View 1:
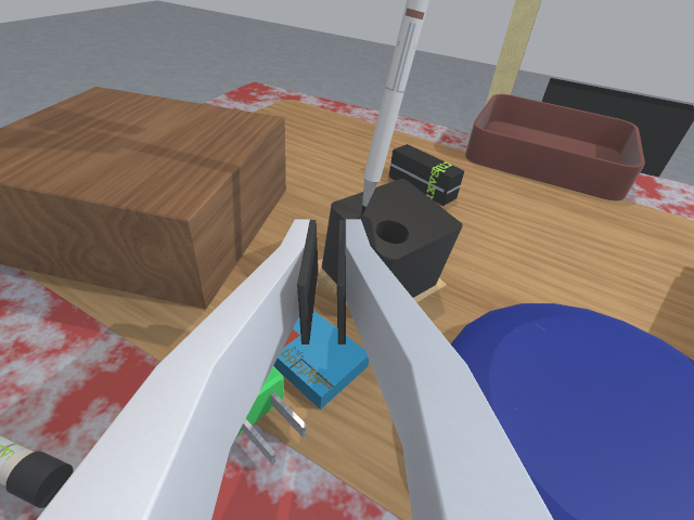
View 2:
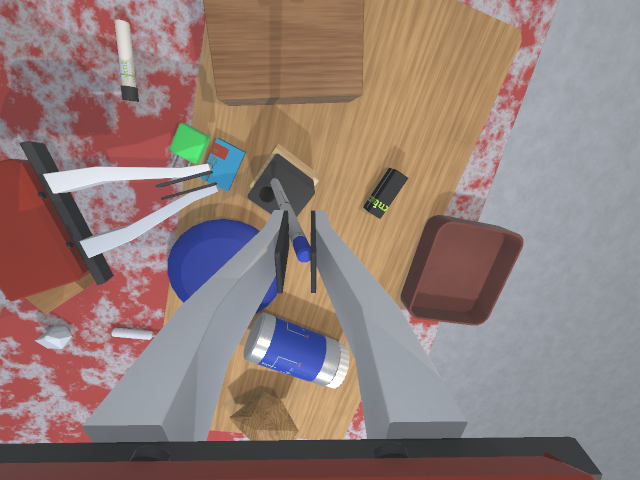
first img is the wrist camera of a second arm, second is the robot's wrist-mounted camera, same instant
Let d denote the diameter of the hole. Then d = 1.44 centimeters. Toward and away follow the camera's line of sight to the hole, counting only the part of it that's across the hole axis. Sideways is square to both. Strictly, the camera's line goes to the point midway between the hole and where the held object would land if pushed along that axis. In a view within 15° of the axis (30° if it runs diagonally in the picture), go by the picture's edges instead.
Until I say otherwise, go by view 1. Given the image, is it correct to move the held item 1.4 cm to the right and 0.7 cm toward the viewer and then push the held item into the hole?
Not yet. Tilt the held item's rear end 12° toward the viewer, pivoting on its leading end. Then make that move, and push it straight in.
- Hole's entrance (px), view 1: (392, 231)
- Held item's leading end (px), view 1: (362, 213)
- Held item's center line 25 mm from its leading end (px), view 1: (376, 158)
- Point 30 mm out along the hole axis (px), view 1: (410, 170)
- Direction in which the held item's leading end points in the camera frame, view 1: [-0.21, 0.81, 0.54]
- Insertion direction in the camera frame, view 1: [-0.16, 0.70, 0.70]
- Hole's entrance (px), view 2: (267, 194)
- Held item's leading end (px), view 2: (272, 177)
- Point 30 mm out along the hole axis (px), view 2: (262, 205)
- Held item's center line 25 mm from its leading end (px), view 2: (276, 185)
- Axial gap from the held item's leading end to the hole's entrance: 0.0 cm
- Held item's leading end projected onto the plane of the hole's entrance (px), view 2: (273, 177)
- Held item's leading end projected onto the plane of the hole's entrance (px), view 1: (362, 214)
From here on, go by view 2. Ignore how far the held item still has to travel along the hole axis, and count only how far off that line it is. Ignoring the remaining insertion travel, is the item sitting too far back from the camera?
No.
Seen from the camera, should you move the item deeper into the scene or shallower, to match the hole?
Deeper
